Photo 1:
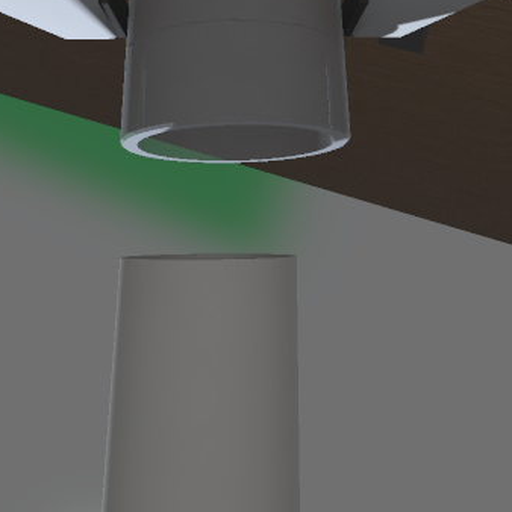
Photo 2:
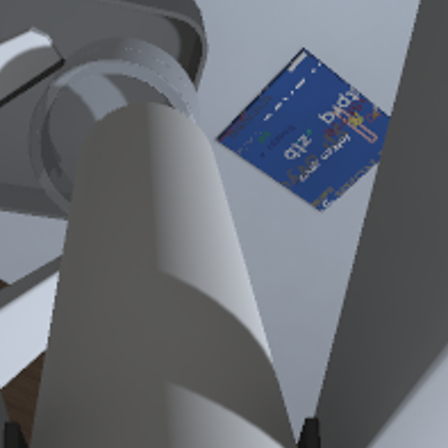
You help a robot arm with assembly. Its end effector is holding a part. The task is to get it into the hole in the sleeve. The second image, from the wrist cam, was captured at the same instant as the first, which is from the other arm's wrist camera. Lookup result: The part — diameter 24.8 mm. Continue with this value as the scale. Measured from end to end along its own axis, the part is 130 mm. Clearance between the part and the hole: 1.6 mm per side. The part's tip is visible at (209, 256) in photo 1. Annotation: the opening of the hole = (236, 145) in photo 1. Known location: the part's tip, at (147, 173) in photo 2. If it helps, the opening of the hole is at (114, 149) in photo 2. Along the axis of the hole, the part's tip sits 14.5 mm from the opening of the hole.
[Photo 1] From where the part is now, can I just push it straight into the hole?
Not yet. Swing the part's back end 3° toward the viewer, pivoting on its tip. Shift the part 0.38 cm to the right and 0.58 cm toward the viewer. Then slide it straight in.
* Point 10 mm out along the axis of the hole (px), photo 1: (237, 218)
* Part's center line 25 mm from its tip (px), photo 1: (203, 466)
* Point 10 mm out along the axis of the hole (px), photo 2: (110, 163)
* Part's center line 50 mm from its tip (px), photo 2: (152, 271)
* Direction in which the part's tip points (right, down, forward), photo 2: [-0.10, -0.48, 0.87]
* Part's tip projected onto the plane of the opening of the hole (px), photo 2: (150, 151)
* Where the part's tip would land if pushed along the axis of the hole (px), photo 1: (210, 152)
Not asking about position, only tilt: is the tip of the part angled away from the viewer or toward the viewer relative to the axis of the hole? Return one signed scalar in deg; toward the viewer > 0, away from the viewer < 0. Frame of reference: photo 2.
-2
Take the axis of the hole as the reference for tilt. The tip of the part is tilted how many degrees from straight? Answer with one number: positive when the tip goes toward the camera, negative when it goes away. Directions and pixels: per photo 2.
-2°
